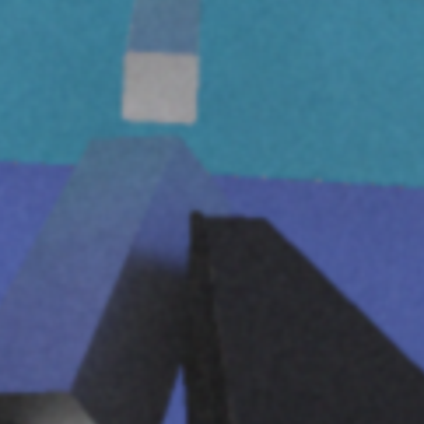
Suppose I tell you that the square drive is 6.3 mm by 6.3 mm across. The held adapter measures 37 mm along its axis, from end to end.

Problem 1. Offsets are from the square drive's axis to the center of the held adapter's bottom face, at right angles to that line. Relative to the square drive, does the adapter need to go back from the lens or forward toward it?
Forward toward the lens, 1.8 mm.
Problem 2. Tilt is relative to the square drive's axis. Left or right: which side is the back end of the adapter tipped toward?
Left
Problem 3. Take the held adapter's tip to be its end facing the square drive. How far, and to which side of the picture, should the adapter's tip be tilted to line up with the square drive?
8° to the left
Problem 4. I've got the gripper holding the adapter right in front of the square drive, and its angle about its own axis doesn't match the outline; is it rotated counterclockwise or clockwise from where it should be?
It's rotated 20° clockwise from where it should be.
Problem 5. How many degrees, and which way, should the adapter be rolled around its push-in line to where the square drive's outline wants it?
20° counterclockwise.
